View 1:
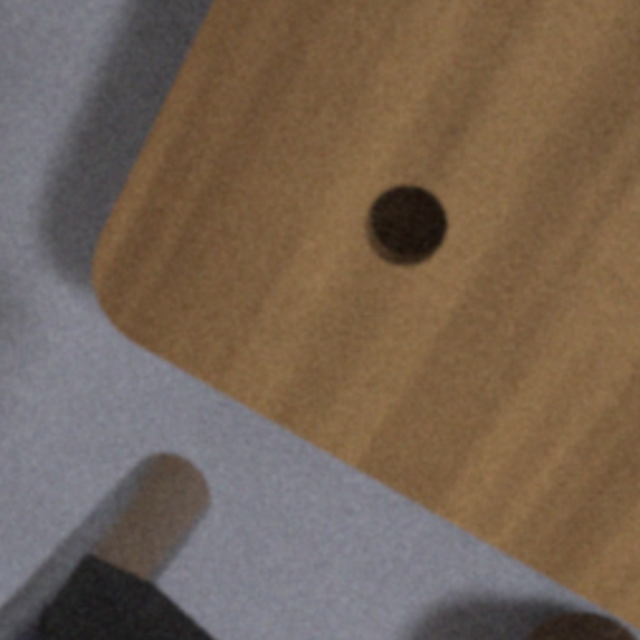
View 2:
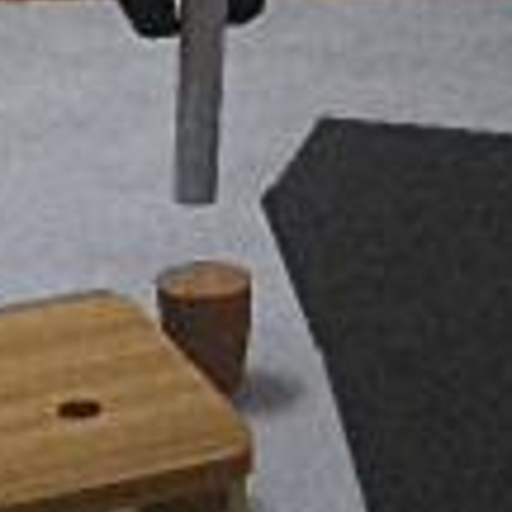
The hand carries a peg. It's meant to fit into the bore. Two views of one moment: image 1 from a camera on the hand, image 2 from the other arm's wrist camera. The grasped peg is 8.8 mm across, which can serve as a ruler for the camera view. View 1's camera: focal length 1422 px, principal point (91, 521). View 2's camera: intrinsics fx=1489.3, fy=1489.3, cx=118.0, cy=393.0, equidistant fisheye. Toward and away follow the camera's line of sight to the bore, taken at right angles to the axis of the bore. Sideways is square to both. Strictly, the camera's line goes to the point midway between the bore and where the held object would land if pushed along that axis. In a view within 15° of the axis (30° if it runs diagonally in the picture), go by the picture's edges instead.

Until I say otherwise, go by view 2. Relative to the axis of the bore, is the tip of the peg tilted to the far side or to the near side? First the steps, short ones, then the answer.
If it were straight, the peg would be seen about 71° from end-on
It's seen about 69° from end-on
Its back end leans 71 - 69 = 2° to the near side, so its tip points to the far side
Answer: Far side

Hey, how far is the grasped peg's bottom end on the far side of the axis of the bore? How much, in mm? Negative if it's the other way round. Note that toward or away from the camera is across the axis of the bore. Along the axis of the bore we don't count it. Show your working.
Tip at (194, 198), bore at (79, 409)
Gap along the axis ≈ 44.1 mm
Pushed straight in, it lands at (203, 401)
Its miss has a component of 0.9 px to the far side
Scale that way ≈ 2.18 px/mm
Offset = 0.9 / 2.18 = 0.4 mm
Answer: 0.4

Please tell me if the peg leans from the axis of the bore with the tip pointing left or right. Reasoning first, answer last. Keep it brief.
Tip at (194, 198)
30 mm back along its center line: (201, 50)
If it were straight, that would be at (187, 49)
The difference has a component of 13.7 px right
At about 5.32 px/mm, that's 13.7 / 5.32 = 2.6 mm
Its back end leans asin(2.6 / 30) = 5° that way, so its tip points left
Answer: Left
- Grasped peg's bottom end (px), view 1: (168, 495)
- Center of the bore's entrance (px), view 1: (405, 226)
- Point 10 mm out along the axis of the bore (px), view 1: (397, 242)
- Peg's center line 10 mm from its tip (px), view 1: (132, 536)
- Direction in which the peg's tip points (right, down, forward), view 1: [0.36, -0.39, 0.85]
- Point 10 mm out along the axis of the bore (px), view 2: (75, 365)
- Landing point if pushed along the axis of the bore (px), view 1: (251, 370)

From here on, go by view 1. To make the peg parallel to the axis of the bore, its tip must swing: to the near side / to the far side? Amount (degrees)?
4° to the far side

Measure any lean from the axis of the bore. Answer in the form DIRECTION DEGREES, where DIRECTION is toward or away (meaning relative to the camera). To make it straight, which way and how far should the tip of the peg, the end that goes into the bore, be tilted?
away 4
